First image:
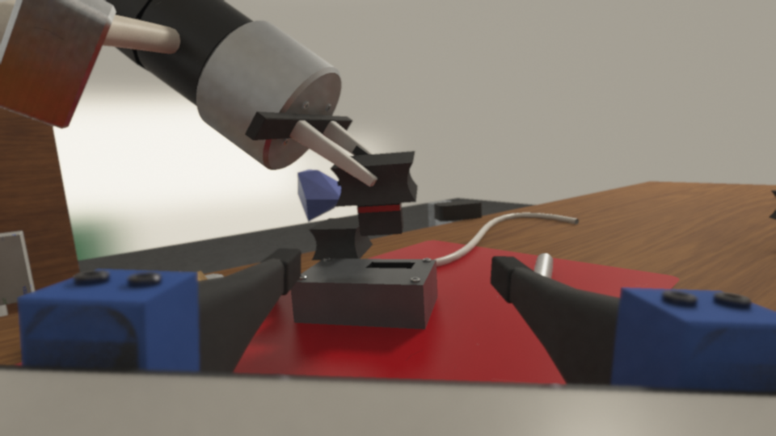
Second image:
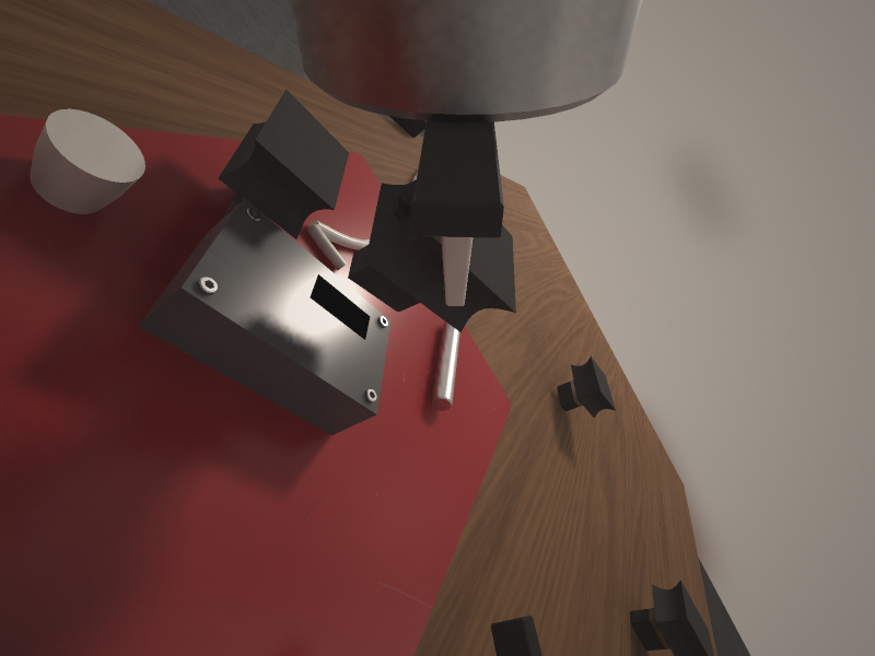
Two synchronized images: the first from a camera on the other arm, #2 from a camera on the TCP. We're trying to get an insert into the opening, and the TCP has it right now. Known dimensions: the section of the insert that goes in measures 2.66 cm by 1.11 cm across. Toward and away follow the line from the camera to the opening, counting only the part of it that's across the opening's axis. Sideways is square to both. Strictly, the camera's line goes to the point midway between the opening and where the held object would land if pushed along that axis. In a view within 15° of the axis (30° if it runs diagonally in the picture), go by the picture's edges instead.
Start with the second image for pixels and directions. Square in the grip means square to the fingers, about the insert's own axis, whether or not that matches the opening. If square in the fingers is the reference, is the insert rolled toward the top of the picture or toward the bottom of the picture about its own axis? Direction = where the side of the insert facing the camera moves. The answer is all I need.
down
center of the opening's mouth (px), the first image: (390, 265)
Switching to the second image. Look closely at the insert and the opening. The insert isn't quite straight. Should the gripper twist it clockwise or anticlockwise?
clockwise
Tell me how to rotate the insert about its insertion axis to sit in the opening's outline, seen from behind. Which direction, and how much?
Clockwise, 8.2 degrees
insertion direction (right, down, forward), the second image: [-0.79, 0.43, 0.44]
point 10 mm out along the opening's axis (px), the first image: (389, 250)
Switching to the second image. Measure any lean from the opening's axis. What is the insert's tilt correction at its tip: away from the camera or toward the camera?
The tip needs 8.1° toward the camera.
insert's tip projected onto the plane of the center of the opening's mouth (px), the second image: (334, 310)
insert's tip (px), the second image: (375, 284)
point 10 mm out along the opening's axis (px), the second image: (359, 296)
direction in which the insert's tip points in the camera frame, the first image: [0.09, 0.94, 0.32]
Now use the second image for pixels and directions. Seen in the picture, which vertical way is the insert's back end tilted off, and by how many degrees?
Down, 4.6°
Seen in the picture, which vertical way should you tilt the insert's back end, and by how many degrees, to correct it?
Up, 4.6°
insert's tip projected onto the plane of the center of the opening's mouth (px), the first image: (384, 267)
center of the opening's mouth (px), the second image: (342, 307)
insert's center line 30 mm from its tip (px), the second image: (435, 253)
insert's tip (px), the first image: (382, 232)
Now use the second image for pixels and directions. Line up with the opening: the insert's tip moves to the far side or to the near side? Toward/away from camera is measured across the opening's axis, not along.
far side
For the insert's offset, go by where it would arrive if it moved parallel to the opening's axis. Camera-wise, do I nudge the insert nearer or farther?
farther
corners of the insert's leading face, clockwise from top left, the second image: (352, 255), (399, 290), (396, 311), (347, 277)
